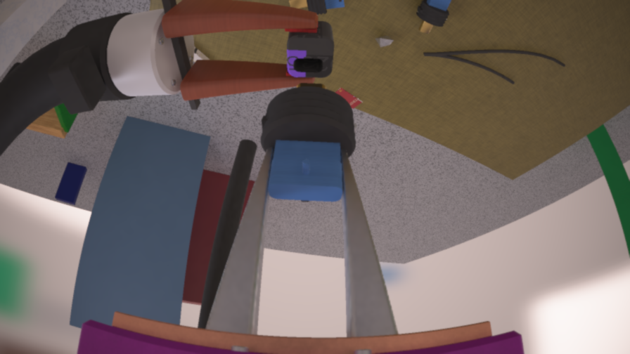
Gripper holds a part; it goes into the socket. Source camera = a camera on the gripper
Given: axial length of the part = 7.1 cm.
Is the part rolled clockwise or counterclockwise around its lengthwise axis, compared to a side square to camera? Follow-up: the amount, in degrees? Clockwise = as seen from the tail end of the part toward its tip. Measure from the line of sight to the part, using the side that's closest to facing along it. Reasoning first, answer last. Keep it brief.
Across its tip, its midline runs from x=297, y=88 to x=325, y=89
Square to the camera, that would run from x=297, y=87 to x=325, y=89
So it's rolled about 1° counterclockwise
So: counterclockwise, 1 deg

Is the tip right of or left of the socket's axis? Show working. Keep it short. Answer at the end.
Tip at x=311, y=88, socket at x=308, y=65
Gap along the axis ≈ 25.4 mm
Pushed straight in, it lands at x=311, y=66
Its miss has a component of 3.4 px right
Scale that way ≈ 1.58 px/mm
Offset = 3.4 / 1.58 = 2.2 mm
So: right

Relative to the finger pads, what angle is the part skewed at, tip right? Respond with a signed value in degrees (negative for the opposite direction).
2

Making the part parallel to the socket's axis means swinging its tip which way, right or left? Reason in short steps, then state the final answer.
Tip at x=311, y=88
50 mm back along its center line: x=307, y=154
If it were straight, that would be at x=310, y=153
The difference has a component of 3.0 px left
At about 2.24 px/mm, that's 3.0 / 2.24 = 1.3 mm
Its tail end leans asin(1.3 / 50) = 1° that way, so its tip points right
So: left

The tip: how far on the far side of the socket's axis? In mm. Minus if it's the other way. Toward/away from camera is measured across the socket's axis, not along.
0.7

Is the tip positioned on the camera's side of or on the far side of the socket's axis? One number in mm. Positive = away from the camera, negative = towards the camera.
0.7

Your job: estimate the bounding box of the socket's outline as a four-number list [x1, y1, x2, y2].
[293, 58, 323, 72]

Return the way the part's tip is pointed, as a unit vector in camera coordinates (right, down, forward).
[0.04, -0.81, 0.59]
